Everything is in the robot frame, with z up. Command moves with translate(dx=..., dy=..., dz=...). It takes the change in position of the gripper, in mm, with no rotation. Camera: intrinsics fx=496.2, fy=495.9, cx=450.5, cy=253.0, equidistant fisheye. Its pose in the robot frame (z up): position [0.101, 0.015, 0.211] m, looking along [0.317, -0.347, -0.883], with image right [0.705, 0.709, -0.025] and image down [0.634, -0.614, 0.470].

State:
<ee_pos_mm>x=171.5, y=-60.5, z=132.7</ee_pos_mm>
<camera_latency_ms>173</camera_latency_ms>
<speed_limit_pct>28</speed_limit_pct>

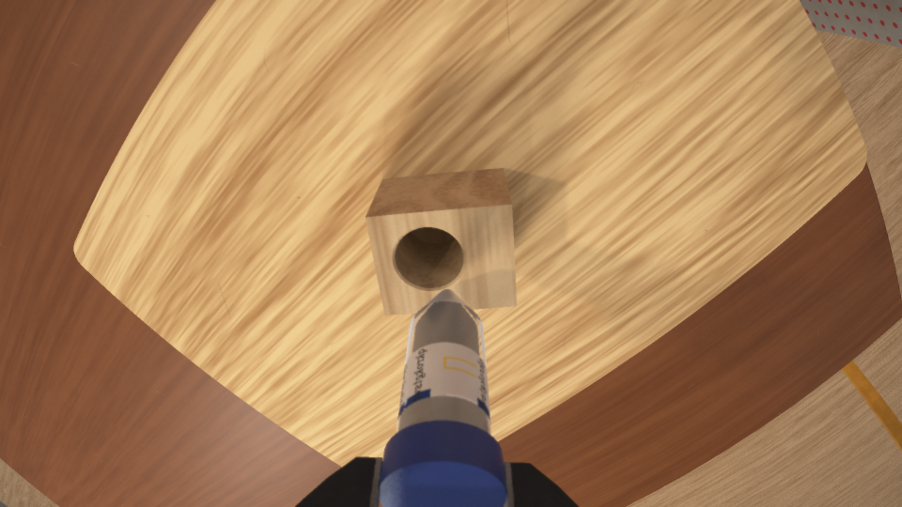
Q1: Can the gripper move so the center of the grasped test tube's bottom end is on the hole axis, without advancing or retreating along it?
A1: translate(dx=-12.8, dy=2.4, dz=0.0)
